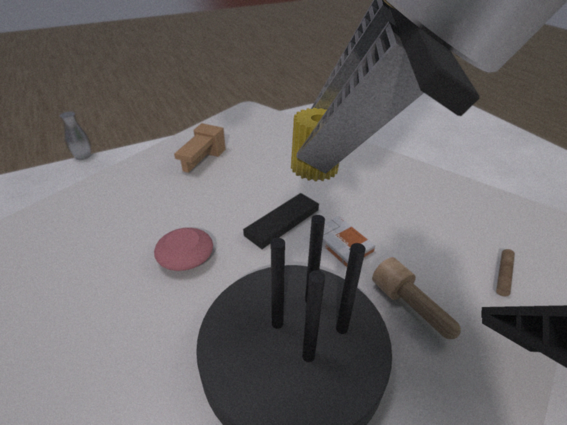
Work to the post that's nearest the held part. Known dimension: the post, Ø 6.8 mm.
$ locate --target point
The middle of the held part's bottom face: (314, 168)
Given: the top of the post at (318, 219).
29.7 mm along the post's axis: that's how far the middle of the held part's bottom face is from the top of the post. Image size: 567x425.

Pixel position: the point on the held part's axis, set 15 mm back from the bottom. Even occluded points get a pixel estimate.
(317, 138)
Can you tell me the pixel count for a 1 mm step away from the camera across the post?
1.3
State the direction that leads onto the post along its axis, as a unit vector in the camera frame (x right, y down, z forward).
[-0.01, 0.76, 0.65]
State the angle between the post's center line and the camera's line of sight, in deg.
49
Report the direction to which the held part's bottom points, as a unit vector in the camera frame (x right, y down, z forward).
[-0.04, 0.78, 0.63]
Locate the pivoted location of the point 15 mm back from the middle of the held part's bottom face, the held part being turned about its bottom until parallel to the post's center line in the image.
(316, 138)
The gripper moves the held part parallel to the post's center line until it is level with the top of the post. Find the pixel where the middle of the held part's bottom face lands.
(310, 218)
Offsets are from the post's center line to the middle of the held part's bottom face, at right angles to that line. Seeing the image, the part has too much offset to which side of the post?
The left
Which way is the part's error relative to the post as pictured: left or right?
Left
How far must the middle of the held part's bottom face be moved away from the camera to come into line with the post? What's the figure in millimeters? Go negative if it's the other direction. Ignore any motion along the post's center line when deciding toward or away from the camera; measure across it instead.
-0.4
